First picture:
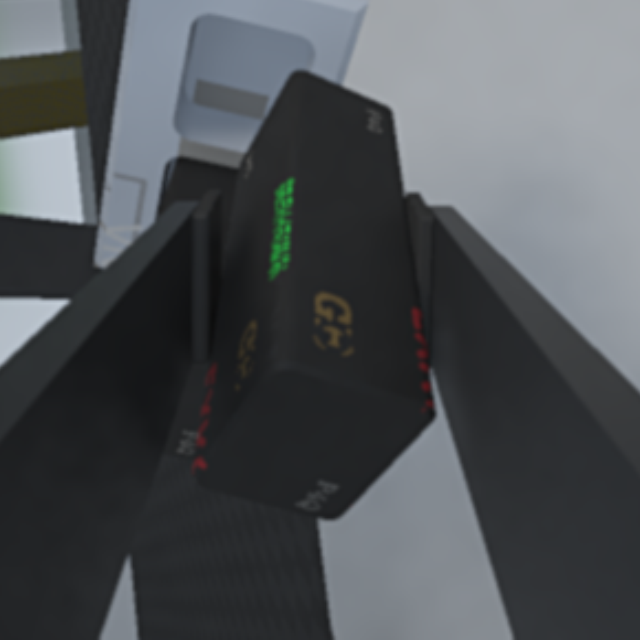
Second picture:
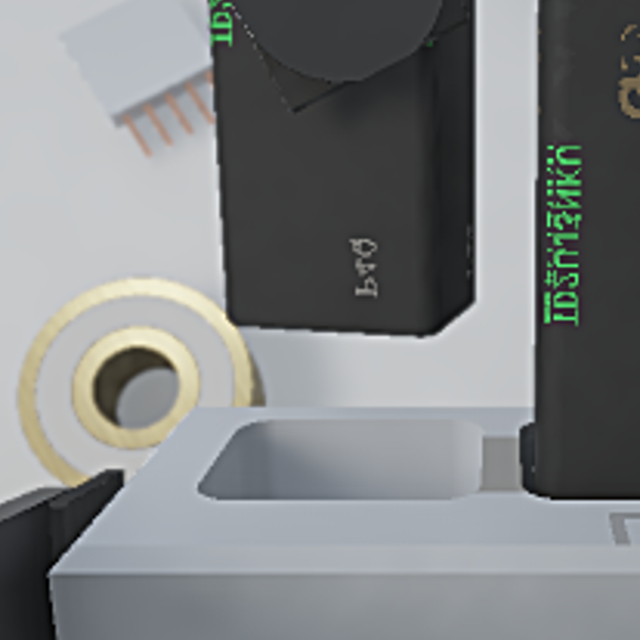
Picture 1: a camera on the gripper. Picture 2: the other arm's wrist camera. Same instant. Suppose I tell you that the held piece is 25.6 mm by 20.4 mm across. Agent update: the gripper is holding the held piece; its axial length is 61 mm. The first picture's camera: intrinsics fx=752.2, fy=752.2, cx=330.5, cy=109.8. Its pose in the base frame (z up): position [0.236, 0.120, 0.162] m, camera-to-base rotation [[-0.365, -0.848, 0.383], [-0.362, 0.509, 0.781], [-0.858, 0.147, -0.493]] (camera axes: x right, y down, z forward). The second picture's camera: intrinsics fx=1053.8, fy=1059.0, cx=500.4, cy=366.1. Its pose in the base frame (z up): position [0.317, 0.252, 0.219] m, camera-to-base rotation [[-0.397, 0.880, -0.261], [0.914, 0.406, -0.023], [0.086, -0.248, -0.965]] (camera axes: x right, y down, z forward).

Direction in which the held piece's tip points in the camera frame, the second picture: [-0.01, 0.97, 0.25]
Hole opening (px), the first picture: (242, 90)
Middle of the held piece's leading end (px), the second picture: (356, 315)
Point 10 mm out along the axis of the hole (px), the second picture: (346, 368)
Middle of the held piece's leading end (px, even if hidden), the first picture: (314, 139)
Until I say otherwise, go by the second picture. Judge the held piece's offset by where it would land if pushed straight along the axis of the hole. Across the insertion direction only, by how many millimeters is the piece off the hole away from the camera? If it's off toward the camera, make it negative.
+14.8 mm
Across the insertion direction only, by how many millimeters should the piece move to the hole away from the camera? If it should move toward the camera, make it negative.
-14.8 mm
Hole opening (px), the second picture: (350, 456)
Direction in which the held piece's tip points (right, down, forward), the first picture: [-0.01, -0.55, 0.84]
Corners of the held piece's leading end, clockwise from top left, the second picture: (226, 326), (293, 295), (473, 305), (432, 338)
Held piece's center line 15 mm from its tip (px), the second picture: (353, 188)
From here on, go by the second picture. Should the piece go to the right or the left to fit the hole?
It should go to the left.
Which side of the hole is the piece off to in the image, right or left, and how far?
Right, 1.4 mm
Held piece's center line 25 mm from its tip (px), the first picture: (313, 233)
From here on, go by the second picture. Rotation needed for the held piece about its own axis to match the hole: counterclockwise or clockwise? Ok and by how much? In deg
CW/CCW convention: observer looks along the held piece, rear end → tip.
12° counterclockwise
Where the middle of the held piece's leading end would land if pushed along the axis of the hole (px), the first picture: (317, 104)
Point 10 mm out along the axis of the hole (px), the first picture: (235, 118)
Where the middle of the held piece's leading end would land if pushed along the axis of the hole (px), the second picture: (360, 411)
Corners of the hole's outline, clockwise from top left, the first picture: (193, 8), (320, 40), (284, 161), (170, 135)
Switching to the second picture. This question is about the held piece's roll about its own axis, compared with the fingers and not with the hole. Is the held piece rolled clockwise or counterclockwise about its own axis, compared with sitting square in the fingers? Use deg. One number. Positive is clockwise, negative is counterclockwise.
26
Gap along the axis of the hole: 12.2 mm
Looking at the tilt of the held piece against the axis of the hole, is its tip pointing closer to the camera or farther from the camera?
Closer
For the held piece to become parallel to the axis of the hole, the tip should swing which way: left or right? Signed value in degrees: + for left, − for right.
-1
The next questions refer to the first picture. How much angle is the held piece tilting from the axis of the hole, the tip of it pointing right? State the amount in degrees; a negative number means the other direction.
-2
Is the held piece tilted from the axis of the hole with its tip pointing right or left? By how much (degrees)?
2° left
